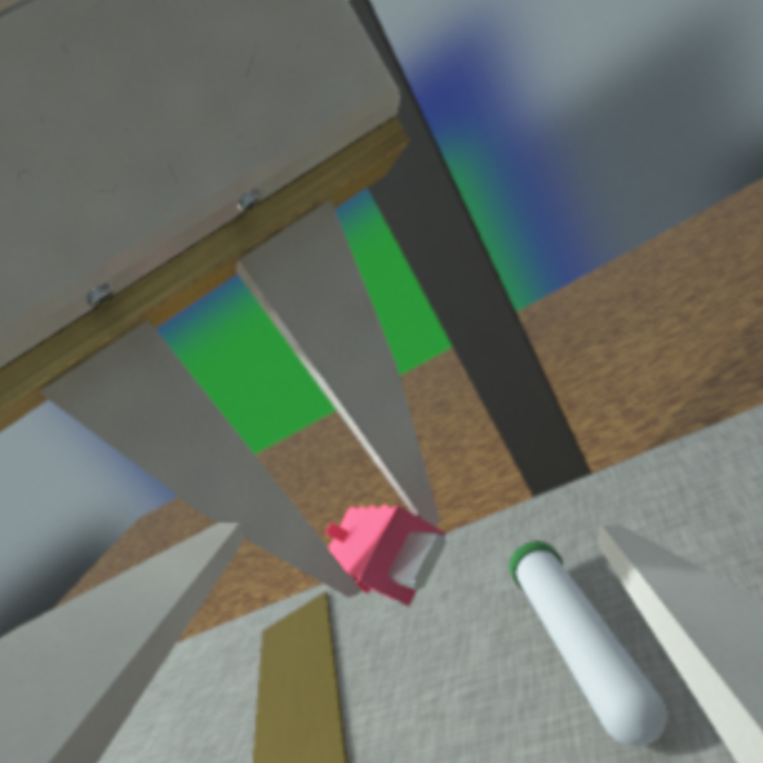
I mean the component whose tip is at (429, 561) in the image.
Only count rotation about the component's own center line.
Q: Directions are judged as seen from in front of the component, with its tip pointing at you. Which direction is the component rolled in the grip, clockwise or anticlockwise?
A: Anticlockwise
